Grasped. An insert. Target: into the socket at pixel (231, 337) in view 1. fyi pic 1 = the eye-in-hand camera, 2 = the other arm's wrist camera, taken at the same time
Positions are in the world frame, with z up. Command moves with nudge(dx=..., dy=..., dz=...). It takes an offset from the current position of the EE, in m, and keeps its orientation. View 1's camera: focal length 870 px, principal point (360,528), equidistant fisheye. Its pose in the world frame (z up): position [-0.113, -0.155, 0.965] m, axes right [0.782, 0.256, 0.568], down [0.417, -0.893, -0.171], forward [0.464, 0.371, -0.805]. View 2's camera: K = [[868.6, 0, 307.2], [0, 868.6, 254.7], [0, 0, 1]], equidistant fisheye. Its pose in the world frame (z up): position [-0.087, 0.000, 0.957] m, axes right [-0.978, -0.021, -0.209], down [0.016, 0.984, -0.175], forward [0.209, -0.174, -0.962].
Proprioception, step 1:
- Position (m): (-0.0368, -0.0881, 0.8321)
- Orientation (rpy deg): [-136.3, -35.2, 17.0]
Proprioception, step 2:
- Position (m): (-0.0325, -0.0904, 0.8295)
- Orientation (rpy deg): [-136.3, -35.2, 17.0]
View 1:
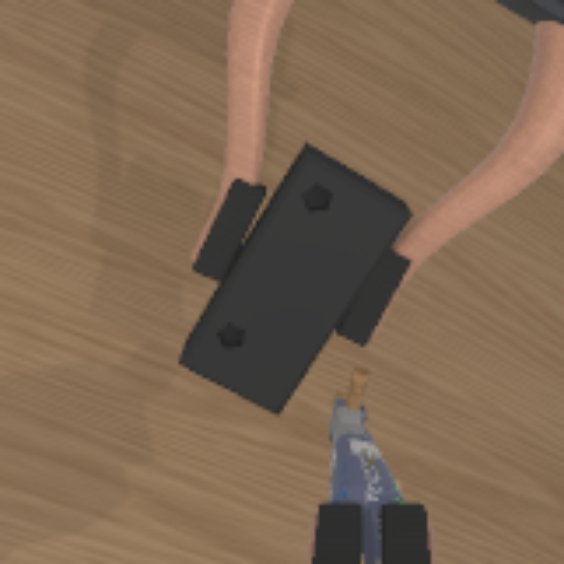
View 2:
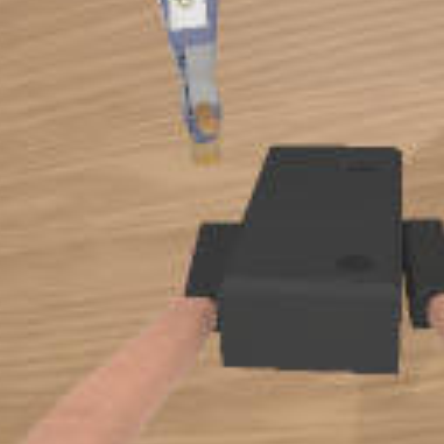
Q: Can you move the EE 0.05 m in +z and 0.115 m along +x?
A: nudge(dx=0.1150, dy=0.0000, dz=0.0500)
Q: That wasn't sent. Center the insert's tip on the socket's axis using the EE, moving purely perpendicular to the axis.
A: nudge(dx=-0.0316, dy=0.0012, dz=-0.0037)
